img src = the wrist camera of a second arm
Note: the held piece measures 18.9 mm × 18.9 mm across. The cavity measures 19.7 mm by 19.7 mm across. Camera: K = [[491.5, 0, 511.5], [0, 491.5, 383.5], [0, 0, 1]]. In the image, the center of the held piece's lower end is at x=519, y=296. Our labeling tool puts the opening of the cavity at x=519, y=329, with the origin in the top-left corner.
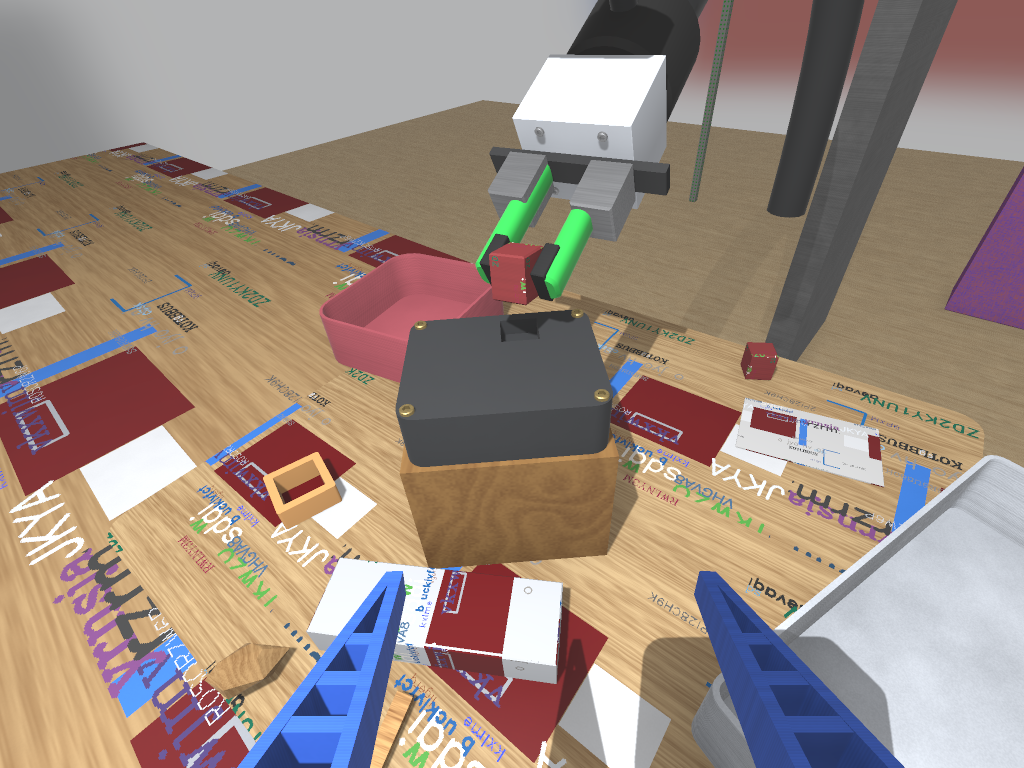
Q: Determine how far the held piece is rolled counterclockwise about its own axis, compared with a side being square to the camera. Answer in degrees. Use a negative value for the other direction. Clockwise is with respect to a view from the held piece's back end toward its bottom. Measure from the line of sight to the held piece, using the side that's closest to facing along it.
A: -31

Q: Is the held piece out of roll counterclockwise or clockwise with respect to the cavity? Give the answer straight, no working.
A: Clockwise

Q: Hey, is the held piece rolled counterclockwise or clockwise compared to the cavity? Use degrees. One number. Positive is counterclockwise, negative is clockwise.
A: -33

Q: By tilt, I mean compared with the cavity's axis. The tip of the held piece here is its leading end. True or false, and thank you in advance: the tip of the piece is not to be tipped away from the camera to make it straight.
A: False

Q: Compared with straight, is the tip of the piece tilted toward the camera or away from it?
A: The tip is tilted 8° toward the camera.

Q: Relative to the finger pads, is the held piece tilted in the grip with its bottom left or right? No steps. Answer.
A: Right

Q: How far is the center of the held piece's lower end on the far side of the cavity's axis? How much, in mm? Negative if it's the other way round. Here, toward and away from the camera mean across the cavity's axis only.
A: -1.0
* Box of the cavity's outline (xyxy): [499, 318, 540, 341]
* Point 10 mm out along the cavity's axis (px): x=518, y=313
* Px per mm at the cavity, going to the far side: 1.1
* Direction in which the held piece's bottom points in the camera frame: [0.06, 0.85, 0.53]
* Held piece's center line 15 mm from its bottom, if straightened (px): x=517, y=268
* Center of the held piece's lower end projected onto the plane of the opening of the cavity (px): x=521, y=330
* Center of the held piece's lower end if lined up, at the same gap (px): x=517, y=295
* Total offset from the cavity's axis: 1.3 mm
